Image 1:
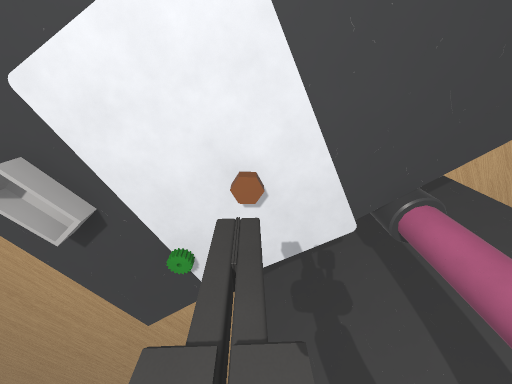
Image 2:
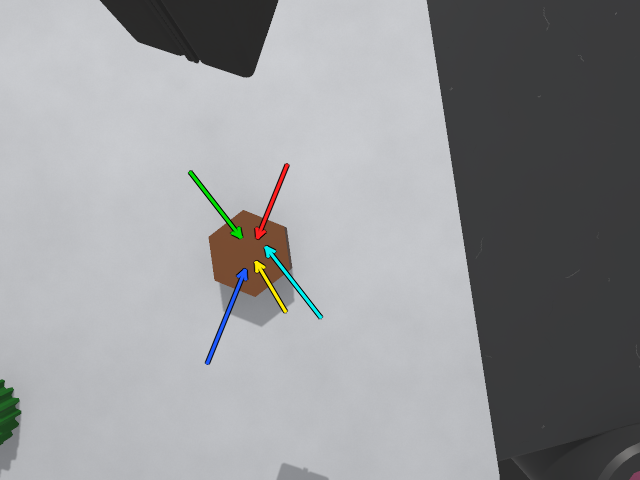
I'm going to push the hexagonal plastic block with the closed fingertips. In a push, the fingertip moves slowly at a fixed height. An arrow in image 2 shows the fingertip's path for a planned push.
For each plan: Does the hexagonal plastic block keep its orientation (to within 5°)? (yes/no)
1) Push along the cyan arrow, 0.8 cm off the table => no
